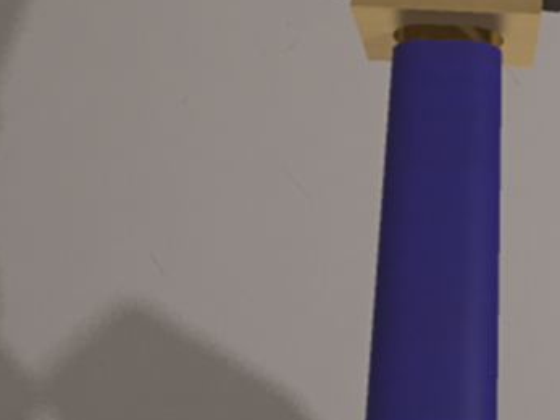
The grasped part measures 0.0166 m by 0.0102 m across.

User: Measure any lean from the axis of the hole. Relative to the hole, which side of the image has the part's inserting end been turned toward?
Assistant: Left
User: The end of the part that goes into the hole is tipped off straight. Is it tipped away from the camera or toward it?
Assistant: toward
